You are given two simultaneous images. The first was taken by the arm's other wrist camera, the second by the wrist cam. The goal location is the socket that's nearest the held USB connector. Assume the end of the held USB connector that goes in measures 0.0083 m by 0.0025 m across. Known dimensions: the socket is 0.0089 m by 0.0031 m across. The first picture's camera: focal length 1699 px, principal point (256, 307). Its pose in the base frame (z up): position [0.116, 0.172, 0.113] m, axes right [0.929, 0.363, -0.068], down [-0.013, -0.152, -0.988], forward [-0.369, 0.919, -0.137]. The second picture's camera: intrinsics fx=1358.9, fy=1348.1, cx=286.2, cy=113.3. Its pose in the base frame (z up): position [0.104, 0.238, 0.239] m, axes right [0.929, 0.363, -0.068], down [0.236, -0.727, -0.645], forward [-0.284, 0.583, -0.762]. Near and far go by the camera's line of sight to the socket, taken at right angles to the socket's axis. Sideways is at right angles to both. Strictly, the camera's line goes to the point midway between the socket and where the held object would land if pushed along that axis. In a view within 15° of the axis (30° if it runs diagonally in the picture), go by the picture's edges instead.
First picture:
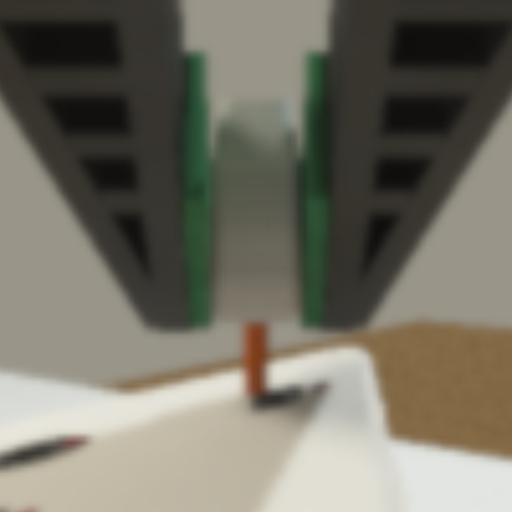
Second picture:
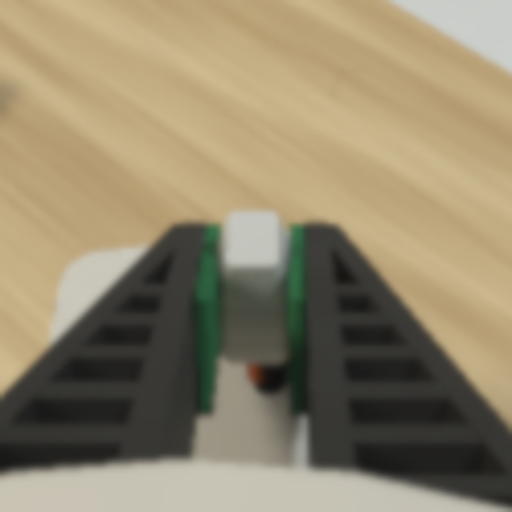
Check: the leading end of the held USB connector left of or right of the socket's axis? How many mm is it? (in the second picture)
Left, 1.5 mm
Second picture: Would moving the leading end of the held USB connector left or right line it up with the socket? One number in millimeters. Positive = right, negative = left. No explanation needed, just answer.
1.5
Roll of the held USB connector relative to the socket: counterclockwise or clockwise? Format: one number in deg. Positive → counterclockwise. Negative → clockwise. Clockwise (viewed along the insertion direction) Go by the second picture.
2.3
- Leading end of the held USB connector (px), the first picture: (256, 388)
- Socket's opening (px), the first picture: (276, 398)
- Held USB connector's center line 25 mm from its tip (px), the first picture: (256, 118)
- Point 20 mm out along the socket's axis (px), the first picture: (226, 189)
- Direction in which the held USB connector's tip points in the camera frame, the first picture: [0.00, 0.99, 0.13]
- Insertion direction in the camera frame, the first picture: [0.23, 0.96, 0.13]
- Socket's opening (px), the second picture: (271, 359)
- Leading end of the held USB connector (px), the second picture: (256, 356)
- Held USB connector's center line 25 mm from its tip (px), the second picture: (253, 246)
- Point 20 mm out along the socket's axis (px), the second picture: (231, 276)
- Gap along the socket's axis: 1.3 mm
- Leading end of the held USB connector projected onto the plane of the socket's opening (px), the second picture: (259, 361)
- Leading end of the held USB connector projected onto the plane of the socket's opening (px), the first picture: (259, 402)
